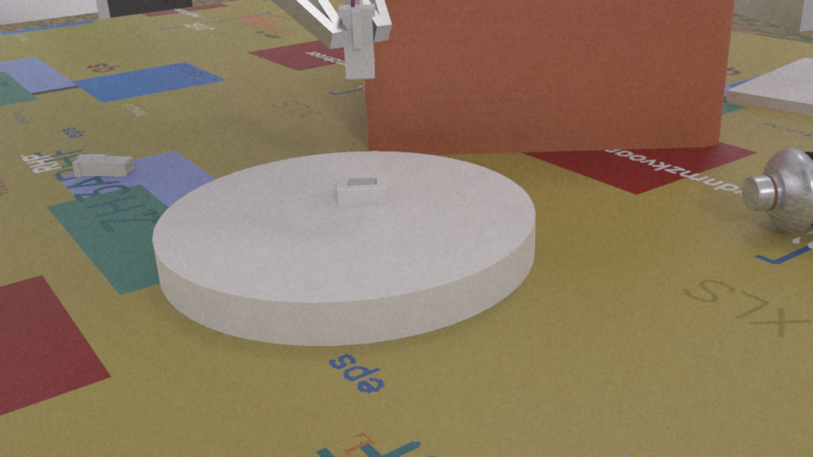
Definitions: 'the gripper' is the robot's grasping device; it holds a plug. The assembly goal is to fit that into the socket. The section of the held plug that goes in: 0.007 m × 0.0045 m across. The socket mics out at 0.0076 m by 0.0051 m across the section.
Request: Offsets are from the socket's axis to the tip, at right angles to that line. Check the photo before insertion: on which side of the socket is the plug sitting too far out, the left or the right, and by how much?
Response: The right, 1.3 mm
